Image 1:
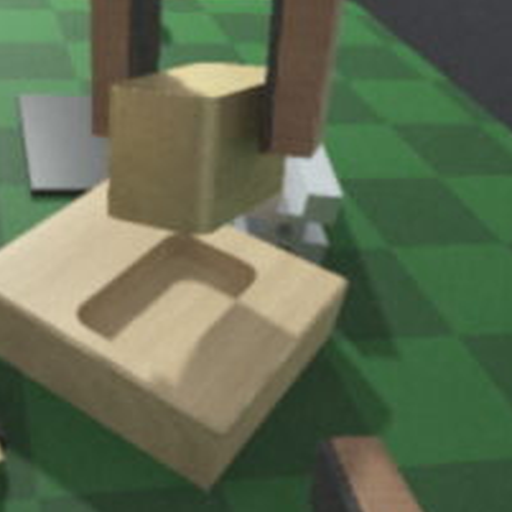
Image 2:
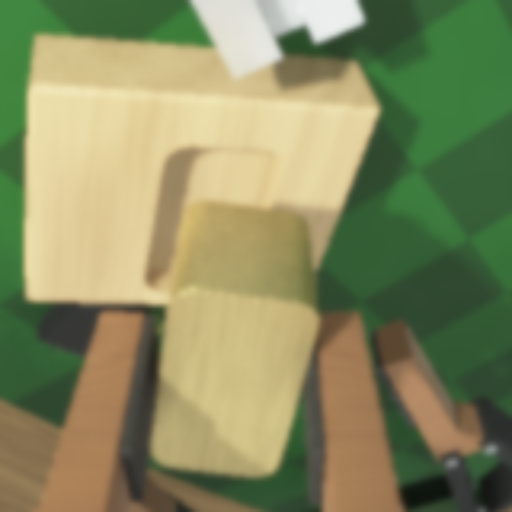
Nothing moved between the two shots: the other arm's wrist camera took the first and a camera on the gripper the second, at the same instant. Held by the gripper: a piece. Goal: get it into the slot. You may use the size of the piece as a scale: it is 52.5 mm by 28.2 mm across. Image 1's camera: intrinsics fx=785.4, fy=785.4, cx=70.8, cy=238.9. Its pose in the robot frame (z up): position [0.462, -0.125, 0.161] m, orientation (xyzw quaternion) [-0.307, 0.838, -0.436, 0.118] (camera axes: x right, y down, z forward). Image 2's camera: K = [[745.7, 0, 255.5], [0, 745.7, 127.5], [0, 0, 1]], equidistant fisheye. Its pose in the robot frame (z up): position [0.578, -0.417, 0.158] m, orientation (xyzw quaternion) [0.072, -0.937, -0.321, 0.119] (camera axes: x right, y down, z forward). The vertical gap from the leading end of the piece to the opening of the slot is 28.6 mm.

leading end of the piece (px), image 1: x=199, y=200
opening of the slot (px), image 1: x=170, y=292
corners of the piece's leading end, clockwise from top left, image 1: x=98, y=215, x=196, y=171, x=289, y=186, x=203, y=239
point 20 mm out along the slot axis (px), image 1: x=181, y=234
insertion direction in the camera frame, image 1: [-0.07, 0.80, 0.59]
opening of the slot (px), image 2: x=209, y=227
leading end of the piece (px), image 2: x=232, y=298
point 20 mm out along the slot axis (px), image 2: x=220, y=284
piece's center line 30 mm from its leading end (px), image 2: x=228, y=390
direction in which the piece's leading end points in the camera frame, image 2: [0.01, -0.44, 0.90]
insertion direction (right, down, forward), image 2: [-0.18, -0.62, 0.76]
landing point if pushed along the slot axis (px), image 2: x=215, y=213
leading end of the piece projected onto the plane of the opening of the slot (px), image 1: x=182, y=284
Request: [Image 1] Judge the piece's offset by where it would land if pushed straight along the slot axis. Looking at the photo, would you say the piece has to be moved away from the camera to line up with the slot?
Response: No
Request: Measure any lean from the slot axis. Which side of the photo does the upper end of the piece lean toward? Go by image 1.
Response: The left.
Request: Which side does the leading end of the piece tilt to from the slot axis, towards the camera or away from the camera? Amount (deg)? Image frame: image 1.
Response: towards, 15°
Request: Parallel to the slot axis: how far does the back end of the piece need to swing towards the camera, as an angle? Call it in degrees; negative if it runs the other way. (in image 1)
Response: 15
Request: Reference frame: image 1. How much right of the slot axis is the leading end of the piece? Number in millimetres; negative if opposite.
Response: 3
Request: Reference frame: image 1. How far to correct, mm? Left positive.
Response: 3 mm
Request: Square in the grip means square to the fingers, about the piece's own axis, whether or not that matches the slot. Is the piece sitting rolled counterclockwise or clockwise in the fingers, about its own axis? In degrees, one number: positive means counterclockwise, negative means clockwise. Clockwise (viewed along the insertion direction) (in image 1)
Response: -10
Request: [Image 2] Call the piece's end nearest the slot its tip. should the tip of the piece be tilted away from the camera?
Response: no
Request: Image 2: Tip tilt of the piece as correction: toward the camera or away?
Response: As correction, the tip should be tilted 14° toward the camera.
